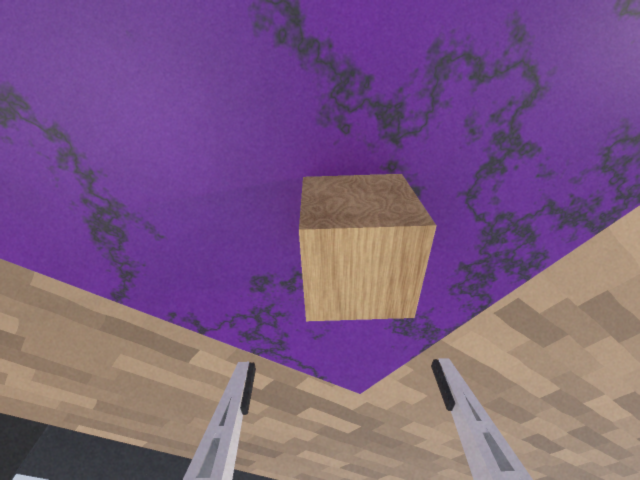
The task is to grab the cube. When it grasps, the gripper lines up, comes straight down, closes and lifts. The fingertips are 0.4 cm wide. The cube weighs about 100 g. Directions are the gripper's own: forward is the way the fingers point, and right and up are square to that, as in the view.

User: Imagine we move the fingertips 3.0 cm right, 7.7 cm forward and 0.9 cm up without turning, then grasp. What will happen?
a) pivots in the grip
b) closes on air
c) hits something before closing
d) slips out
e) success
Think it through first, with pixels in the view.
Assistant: Open fingertips: [328, 231] and [441, 230]
Their height above the table: 1.2 cm
Way in: a finger hits the cube at [328, 284].
Answer: c
